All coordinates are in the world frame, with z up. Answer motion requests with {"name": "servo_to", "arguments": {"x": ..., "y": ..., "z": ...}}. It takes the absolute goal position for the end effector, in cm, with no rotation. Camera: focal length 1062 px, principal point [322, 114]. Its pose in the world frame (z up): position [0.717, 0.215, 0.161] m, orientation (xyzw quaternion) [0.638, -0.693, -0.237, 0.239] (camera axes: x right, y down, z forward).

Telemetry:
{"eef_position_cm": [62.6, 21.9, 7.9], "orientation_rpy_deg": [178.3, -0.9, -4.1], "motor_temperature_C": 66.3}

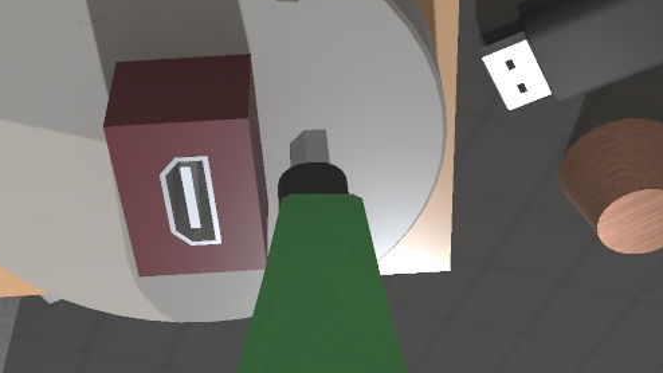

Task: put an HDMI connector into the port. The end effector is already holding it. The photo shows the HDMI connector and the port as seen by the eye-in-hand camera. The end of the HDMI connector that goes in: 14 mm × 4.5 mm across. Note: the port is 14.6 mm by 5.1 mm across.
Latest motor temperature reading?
66.3 C
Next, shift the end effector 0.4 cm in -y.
{"name": "servo_to", "arguments": {"x": 62.6, "y": 21.5, "z": 7.9}}
